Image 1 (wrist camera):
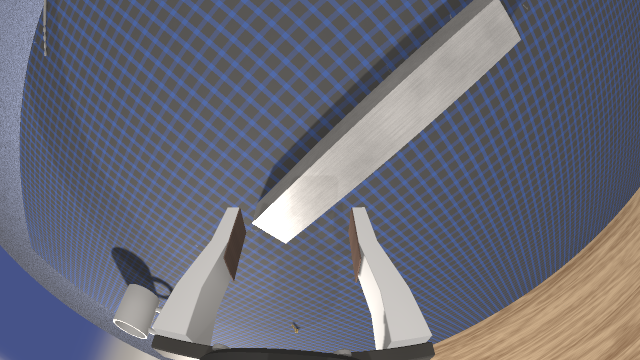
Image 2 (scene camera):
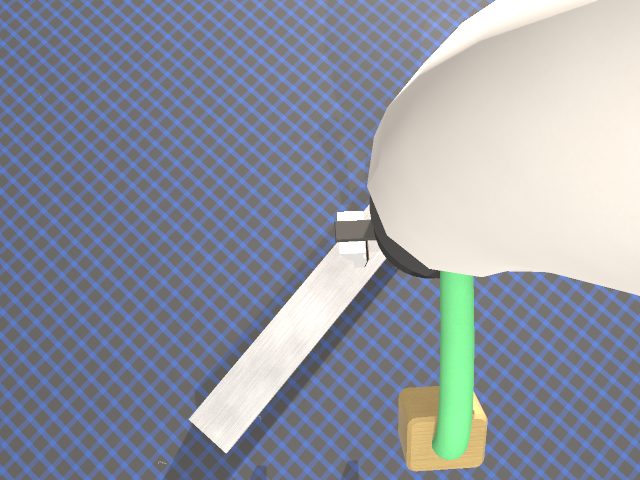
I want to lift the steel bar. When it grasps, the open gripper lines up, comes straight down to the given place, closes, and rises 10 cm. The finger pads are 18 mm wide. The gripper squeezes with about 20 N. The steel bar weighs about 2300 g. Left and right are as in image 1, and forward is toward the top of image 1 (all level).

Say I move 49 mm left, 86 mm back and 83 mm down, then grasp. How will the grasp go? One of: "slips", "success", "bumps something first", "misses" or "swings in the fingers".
bumps something first

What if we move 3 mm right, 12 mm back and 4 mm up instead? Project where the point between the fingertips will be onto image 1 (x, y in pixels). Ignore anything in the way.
(302, 241)

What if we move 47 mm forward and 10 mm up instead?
(287, 148)

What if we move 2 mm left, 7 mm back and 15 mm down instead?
(293, 212)

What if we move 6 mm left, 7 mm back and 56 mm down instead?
(292, 174)

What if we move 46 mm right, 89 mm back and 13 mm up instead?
(364, 316)

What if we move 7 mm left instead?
(282, 221)

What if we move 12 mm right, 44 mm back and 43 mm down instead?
(317, 225)

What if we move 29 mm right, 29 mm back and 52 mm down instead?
(339, 202)
